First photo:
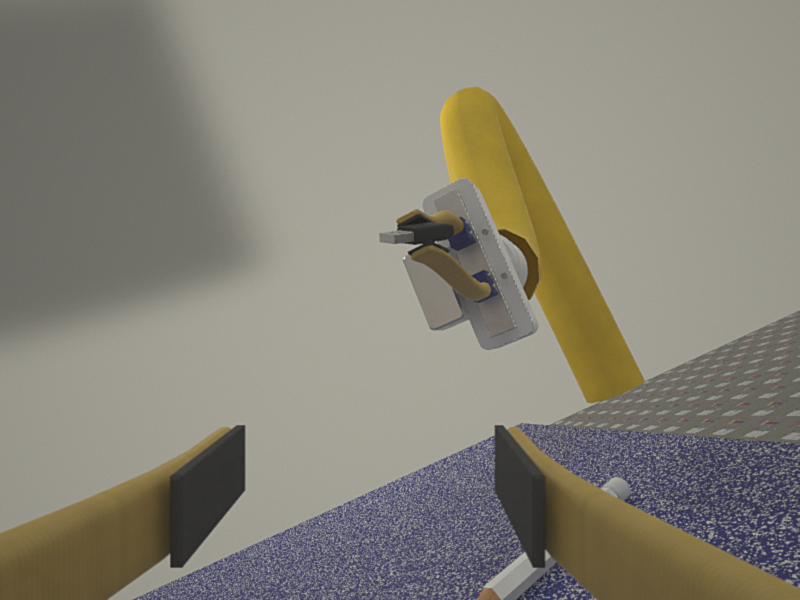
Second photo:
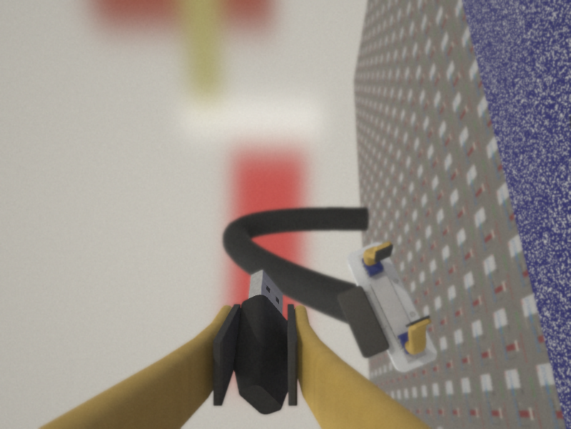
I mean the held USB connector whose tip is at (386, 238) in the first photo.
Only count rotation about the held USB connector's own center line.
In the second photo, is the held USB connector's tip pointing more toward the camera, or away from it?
away

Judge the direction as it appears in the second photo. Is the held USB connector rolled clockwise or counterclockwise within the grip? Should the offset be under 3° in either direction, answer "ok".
counterclockwise

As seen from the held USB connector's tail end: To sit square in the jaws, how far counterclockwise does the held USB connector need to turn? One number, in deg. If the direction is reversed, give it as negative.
-31

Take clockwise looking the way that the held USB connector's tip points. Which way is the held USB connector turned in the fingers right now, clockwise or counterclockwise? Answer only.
counterclockwise
